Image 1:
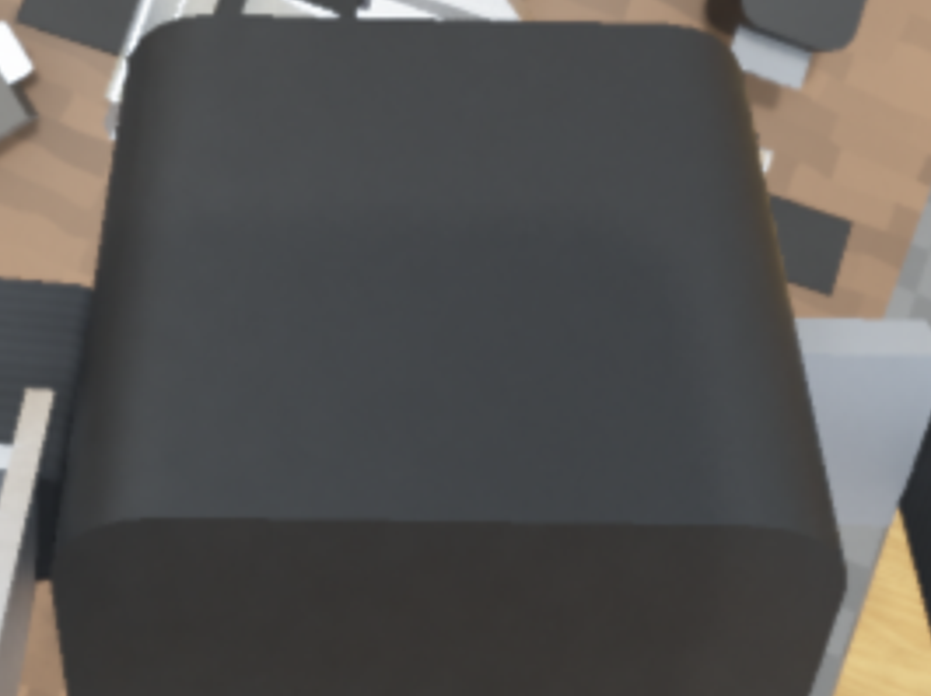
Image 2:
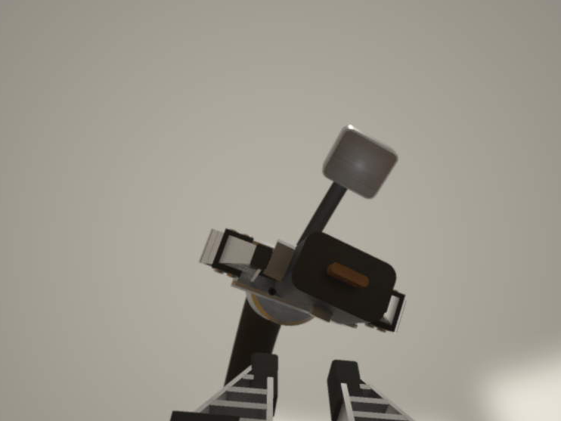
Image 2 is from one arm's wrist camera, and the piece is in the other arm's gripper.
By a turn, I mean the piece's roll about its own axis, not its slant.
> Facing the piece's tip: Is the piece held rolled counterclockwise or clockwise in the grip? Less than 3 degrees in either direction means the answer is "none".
Clockwise
